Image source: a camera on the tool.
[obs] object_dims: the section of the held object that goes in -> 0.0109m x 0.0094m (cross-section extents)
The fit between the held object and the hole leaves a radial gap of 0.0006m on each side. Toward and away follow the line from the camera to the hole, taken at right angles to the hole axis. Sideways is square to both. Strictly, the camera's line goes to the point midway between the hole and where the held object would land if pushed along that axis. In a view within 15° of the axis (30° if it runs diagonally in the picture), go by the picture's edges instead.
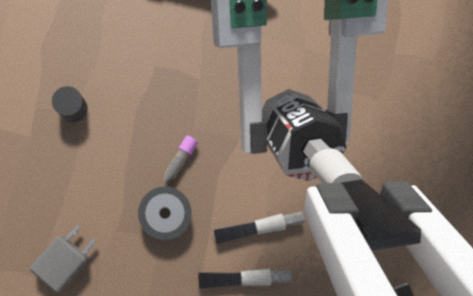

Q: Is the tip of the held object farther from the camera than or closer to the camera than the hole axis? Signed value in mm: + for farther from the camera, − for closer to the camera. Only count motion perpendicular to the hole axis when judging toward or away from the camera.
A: -0.8

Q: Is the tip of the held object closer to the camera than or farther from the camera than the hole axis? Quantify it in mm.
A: closer, 0.8 mm

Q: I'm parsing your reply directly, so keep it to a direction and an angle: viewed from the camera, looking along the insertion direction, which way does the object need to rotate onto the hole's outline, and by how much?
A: clockwise 7°

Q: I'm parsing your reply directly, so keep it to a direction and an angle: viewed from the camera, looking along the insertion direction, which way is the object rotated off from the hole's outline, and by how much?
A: counterclockwise 7°

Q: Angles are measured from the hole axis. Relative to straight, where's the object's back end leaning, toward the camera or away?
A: It's leaning toward the camera.

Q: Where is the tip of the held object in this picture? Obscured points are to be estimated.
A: (314, 149)

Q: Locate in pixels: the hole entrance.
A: (313, 148)

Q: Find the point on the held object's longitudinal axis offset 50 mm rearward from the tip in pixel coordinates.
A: (352, 191)

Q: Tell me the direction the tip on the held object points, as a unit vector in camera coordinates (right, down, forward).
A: [0.00, -0.41, 0.91]

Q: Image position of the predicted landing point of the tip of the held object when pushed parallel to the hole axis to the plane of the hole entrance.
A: (312, 146)

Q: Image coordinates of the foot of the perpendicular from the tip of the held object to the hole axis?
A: (315, 150)

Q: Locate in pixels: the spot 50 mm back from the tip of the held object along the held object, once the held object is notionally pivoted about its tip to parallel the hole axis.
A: (365, 210)
